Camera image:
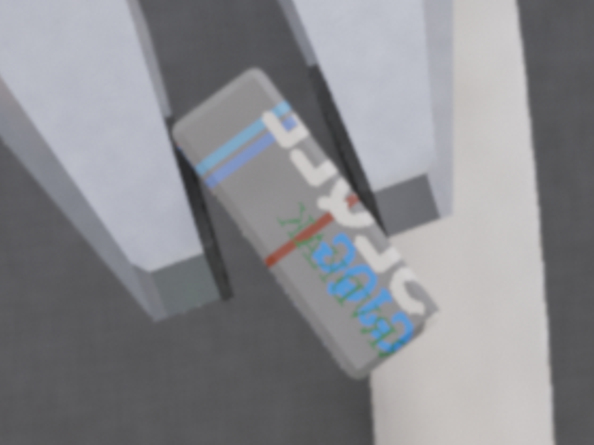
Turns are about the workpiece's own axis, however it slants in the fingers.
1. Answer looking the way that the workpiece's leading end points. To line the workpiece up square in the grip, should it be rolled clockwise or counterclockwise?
Counterclockwise
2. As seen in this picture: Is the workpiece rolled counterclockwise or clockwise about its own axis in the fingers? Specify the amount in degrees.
Counterclockwise, 17°
